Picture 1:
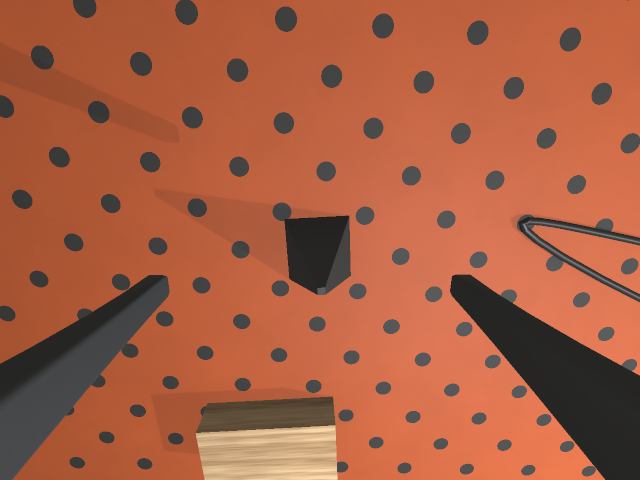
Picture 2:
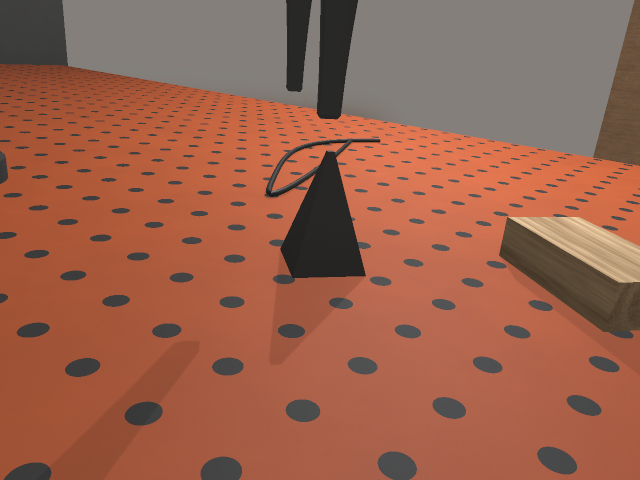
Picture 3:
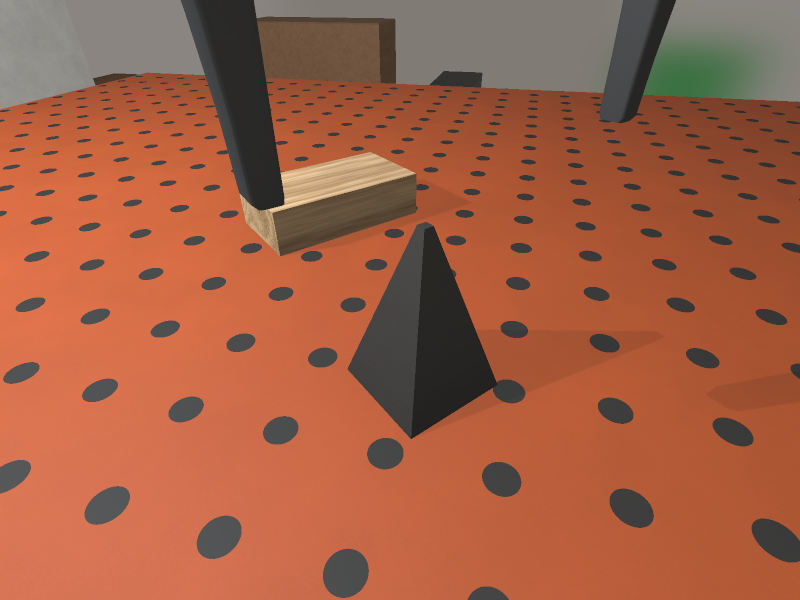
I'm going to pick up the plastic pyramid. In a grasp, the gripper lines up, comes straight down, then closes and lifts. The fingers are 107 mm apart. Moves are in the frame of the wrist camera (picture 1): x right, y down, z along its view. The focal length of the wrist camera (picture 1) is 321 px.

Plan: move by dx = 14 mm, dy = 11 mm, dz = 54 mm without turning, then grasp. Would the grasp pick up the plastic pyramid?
No.

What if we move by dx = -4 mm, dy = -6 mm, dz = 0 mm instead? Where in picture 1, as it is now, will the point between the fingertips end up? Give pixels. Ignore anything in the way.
[300, 269]

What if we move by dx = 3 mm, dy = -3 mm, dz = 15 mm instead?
[319, 271]

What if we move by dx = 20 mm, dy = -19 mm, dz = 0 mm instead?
[364, 235]

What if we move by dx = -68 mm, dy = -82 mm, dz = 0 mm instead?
[131, 67]
